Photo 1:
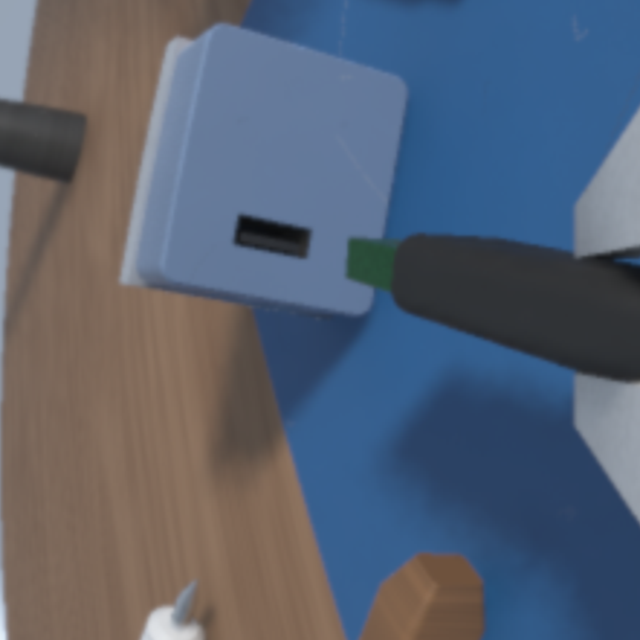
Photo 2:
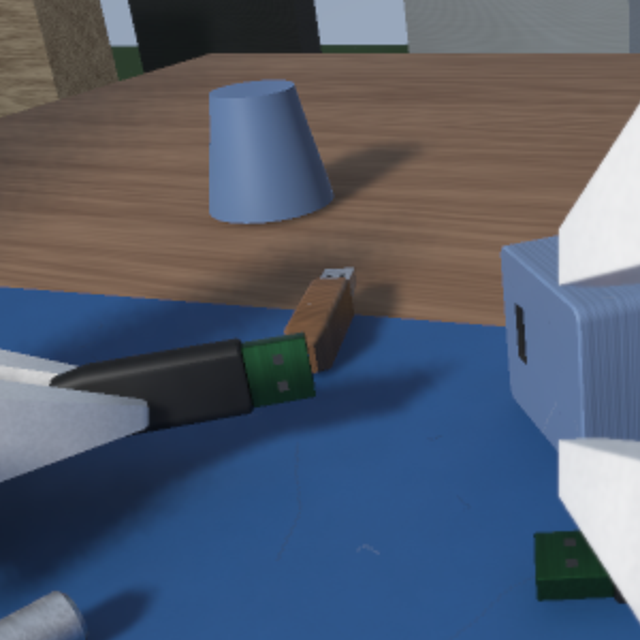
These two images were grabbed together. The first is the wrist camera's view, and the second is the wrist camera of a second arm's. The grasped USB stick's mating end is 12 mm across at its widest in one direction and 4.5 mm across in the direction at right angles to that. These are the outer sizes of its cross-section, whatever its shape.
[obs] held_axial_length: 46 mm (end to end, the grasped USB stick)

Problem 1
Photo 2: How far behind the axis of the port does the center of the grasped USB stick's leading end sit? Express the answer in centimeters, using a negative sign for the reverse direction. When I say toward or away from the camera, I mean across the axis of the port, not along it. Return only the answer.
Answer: 0.3
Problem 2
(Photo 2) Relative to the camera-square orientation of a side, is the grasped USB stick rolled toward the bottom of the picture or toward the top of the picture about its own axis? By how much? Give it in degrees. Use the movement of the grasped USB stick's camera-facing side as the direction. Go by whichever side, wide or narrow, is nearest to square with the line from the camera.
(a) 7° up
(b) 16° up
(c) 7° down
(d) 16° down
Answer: d
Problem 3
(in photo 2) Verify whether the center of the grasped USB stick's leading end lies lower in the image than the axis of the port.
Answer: no
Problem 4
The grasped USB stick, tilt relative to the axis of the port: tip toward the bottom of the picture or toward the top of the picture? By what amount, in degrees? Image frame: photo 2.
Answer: down, 2°
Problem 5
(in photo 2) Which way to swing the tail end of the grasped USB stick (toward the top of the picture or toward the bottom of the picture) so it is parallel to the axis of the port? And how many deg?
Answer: down, 2°
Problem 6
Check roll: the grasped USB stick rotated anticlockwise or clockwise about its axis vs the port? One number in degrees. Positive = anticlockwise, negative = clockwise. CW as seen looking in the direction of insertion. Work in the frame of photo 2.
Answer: 9
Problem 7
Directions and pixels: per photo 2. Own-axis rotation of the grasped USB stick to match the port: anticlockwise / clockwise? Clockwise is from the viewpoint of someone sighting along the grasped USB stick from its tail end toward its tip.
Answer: clockwise
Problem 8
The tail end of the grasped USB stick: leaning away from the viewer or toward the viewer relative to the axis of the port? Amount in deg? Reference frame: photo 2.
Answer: away, 7°
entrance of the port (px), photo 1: [273, 236]
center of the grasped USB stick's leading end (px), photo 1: [395, 259]
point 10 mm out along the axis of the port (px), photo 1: [299, 234]
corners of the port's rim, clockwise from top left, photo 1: [238, 213], [312, 229], [307, 259], [232, 244]
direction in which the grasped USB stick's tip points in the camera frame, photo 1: [-0.57, -0.17, 0.80]
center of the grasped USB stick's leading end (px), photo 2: [310, 364]
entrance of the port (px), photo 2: [520, 333]
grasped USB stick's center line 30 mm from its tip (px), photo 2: [149, 392]
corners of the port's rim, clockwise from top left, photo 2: [514, 301], [523, 309], [527, 365], [518, 356]
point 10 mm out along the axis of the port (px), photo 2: [473, 344]
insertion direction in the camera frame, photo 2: [0.94, -0.21, 0.27]
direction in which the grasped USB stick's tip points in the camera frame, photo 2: [0.97, -0.18, 0.15]
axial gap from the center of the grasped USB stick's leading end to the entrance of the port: 4.1 cm
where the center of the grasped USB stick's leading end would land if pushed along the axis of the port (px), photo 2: [513, 320]
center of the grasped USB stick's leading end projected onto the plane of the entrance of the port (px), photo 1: [260, 260]
